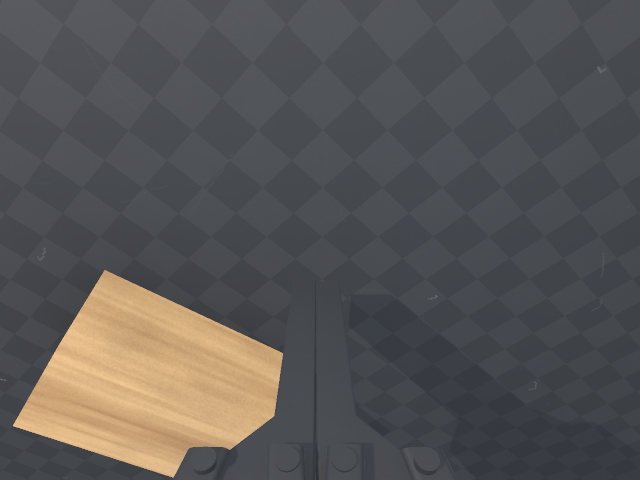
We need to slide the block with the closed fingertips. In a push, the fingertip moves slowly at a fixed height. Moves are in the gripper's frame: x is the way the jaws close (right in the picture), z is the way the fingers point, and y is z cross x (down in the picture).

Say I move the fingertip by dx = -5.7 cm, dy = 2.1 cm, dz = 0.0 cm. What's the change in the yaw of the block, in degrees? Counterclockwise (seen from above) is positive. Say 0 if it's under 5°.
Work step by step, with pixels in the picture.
The push goes from [316, 300] to [135, 350].
In the picture, it goes mostly left.
The center of mass is at [171, 390].
The push's line passes above the center of mass.
Pushing left, above the center of mass, turns it counterclockwise.
Answer: 26

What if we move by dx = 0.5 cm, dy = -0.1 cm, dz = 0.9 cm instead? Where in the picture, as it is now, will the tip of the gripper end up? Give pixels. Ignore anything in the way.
[333, 278]

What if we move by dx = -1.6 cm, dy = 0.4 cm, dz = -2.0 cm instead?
[252, 365]

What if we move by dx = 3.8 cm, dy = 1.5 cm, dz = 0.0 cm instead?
[438, 337]

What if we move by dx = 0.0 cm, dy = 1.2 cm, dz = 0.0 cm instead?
[316, 329]

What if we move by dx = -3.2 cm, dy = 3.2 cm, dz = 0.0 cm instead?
[219, 372]

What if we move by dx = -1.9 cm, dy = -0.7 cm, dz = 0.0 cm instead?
[250, 282]
